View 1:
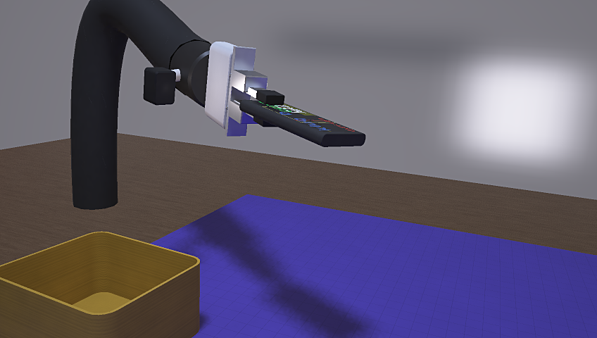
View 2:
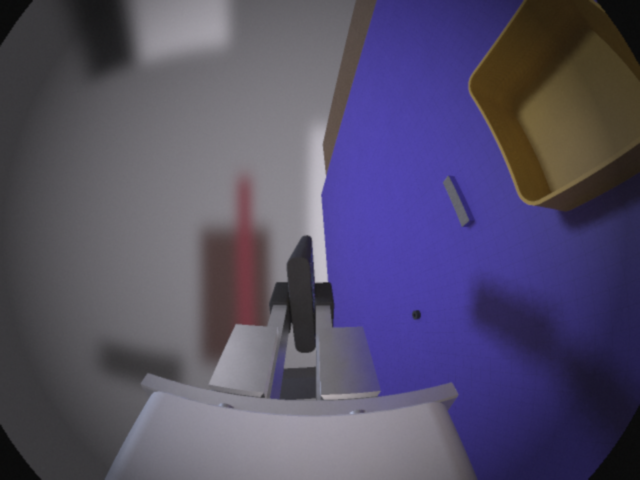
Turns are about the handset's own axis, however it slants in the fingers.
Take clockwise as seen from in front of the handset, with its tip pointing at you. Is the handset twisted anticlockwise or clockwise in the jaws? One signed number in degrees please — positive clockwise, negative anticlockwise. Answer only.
+4
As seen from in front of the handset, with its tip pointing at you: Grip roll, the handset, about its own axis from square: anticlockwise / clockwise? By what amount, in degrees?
clockwise, 4°
